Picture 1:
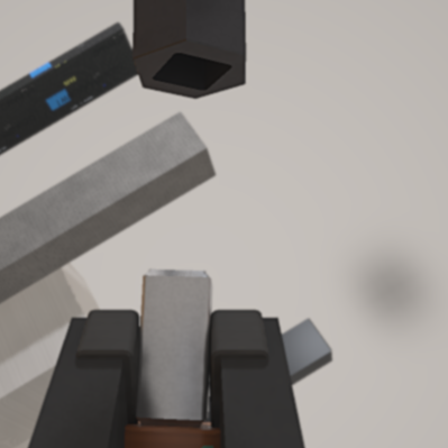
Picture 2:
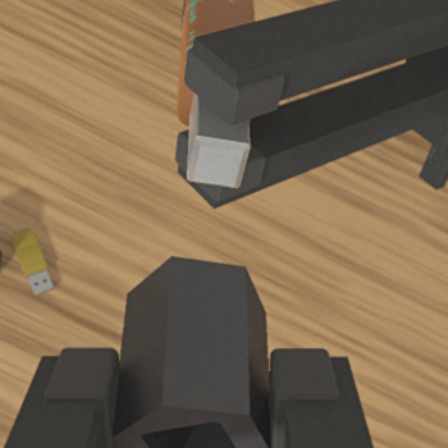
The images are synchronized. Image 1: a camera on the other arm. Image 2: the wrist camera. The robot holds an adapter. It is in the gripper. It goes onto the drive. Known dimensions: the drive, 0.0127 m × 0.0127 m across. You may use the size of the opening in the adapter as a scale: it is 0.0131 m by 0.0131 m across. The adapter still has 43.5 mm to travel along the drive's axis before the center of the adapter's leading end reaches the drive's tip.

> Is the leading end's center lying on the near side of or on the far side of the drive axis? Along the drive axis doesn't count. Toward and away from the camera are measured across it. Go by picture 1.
Far side

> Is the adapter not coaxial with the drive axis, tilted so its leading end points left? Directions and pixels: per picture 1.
No

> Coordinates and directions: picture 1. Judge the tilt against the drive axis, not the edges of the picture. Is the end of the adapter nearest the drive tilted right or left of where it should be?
right

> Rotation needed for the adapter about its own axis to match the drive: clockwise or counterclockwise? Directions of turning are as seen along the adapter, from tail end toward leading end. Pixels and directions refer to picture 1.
Clockwise

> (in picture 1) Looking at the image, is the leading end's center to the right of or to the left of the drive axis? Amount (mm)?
Right, 0.6 mm
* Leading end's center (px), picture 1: x=191, y=72
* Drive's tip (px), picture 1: x=179, y=274
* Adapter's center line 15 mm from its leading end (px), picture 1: x=191, y=6
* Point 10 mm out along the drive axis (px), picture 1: x=181, y=223
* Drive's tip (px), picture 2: x=218, y=166
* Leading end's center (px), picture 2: x=197, y=301
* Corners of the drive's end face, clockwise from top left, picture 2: x=199, y=143, x=245, y=150, x=235, y=188, x=191, y=181
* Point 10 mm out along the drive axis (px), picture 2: x=218, y=193
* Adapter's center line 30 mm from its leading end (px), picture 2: x=193, y=443
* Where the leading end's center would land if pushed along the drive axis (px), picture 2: x=200, y=163
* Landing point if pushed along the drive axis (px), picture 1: x=182, y=277

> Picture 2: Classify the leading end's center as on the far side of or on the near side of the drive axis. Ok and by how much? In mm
Near side, 0.9 mm
